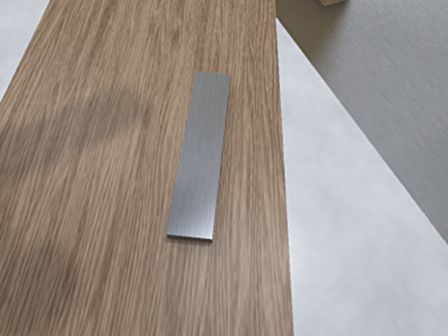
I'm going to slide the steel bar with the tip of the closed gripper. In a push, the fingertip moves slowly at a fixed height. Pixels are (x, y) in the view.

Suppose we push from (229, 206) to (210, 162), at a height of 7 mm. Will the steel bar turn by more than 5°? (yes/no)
yes
